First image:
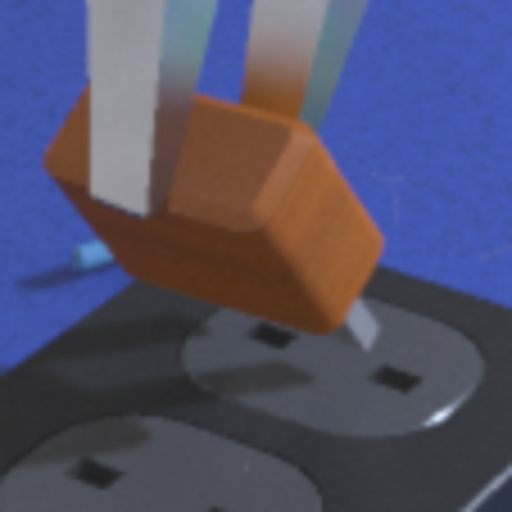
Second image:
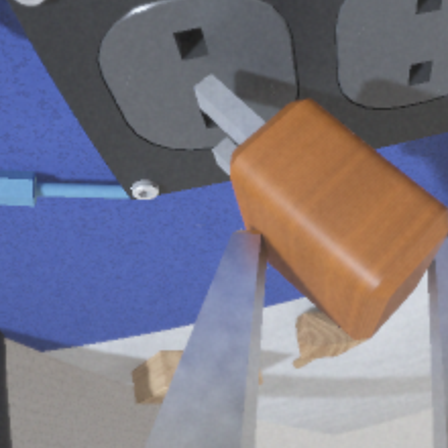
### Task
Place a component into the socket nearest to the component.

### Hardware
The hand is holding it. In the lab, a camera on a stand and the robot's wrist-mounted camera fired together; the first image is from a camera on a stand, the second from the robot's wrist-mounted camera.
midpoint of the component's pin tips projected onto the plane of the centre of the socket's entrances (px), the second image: [210, 102]
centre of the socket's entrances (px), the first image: [332, 356]
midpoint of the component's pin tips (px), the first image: [297, 317]
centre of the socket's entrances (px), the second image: [203, 83]
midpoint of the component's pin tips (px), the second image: [212, 121]
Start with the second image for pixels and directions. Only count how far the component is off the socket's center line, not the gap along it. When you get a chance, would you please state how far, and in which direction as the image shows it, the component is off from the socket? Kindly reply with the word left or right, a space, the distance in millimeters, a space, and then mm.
right 0.7 mm
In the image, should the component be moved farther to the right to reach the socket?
No
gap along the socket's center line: 0.0046 m
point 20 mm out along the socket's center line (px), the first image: [332, 237]
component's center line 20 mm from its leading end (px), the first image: [246, 246]
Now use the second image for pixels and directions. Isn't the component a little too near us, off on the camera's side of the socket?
No
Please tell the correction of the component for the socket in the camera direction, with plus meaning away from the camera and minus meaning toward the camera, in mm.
-6.2 mm
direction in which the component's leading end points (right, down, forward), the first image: [0.35, 0.65, 0.68]
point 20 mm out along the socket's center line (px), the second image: [216, 174]
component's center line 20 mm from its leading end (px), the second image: [285, 189]
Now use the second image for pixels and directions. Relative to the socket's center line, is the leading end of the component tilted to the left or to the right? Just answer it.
left
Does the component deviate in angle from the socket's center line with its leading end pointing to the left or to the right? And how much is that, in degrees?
34 deg left
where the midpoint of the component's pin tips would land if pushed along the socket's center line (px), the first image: [297, 344]
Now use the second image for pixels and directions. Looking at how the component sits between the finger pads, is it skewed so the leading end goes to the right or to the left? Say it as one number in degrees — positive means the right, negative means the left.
-49
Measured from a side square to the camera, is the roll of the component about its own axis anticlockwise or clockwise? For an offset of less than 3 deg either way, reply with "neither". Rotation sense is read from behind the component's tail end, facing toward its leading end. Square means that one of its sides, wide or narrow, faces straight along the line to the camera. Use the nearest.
clockwise
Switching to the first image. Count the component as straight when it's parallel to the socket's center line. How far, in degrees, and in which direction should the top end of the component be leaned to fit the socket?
22° to the right
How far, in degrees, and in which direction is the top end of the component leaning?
22° to the left
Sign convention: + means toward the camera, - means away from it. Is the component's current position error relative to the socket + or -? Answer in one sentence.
The error is -.
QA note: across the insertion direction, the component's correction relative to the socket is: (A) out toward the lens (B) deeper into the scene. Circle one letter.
A
